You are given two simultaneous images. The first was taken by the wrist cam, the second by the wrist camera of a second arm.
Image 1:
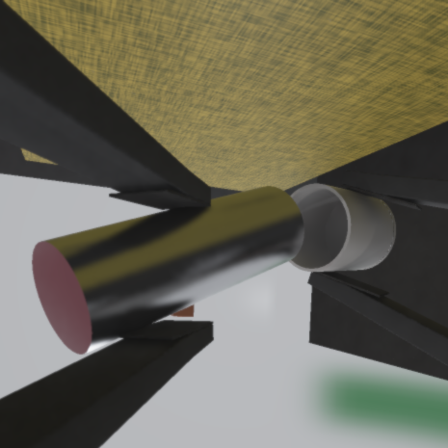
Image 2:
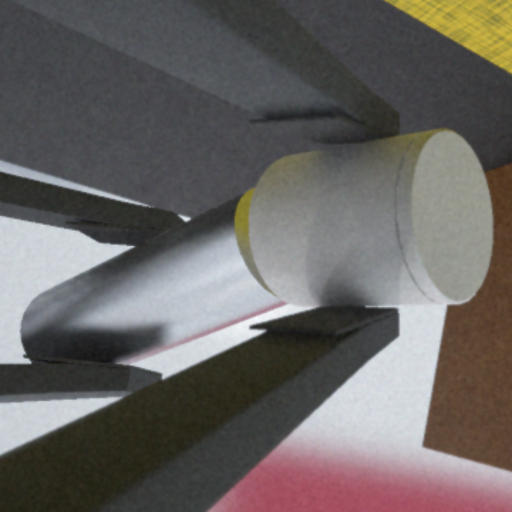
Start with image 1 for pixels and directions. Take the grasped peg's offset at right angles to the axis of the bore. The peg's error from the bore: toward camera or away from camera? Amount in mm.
Away from camera, 8.1 mm.
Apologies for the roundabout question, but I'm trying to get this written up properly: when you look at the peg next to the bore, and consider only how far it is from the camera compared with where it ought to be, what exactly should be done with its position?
Move it closer to the camera
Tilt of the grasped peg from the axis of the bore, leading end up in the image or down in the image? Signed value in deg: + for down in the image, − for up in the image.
-16
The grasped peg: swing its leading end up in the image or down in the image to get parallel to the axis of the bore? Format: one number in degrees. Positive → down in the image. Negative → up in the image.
16
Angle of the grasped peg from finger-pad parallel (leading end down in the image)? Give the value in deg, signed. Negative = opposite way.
-16
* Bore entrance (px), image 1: [311, 228]
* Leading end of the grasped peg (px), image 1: [271, 225]
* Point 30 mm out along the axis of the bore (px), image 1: [263, 224]
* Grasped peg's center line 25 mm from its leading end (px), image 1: [227, 240]
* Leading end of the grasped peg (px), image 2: [280, 242]
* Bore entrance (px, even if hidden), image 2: [306, 230]
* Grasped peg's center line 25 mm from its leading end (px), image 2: [212, 272]
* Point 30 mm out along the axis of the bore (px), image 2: [218, 239]
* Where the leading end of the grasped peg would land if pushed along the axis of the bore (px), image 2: [328, 238]
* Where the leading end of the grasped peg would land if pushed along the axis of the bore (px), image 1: [295, 227]
